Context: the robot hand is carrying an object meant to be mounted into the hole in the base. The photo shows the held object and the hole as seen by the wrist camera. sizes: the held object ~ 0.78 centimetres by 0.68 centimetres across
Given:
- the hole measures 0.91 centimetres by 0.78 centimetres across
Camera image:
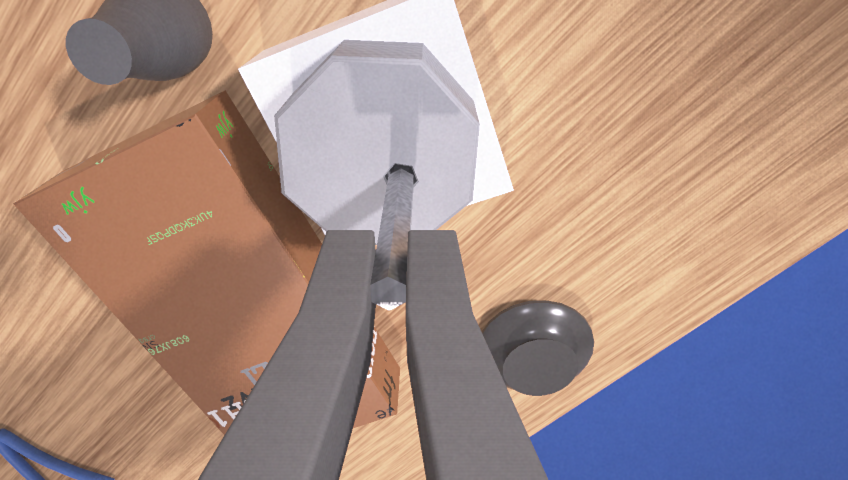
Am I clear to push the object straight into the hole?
Not yet. Roll the object 20° counterclockwise, as seen from its rear end. Then guide it straight in.
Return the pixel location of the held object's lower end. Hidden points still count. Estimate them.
x=401, y=181
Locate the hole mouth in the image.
x=400, y=178
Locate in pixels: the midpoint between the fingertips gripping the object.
x=392, y=257
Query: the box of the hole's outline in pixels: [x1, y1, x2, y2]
[385, 164, 416, 192]
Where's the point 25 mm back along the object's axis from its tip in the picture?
x=396, y=224
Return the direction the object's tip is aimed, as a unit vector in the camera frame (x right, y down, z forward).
[0.01, -0.50, 0.87]
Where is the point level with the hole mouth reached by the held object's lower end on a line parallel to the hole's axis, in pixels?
x=401, y=179
